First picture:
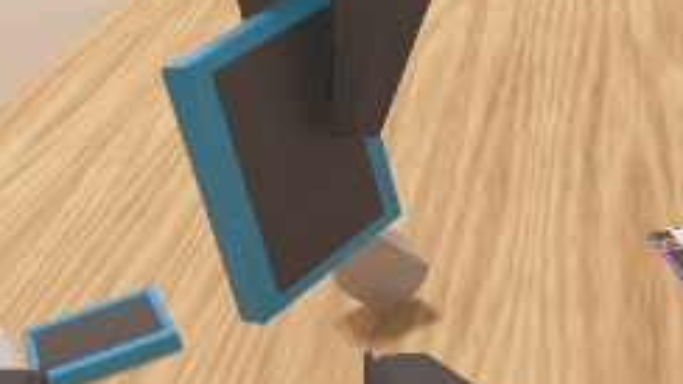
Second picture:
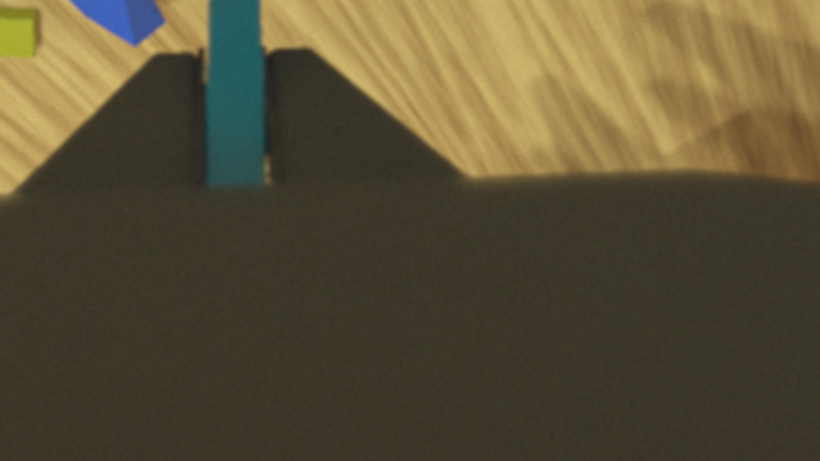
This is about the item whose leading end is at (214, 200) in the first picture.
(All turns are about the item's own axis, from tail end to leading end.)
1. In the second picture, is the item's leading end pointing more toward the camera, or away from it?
away

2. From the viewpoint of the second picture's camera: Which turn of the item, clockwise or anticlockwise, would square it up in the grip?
anticlockwise

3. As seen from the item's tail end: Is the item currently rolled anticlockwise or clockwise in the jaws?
clockwise

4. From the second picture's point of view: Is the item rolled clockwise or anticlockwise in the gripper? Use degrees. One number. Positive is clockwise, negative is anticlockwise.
+2
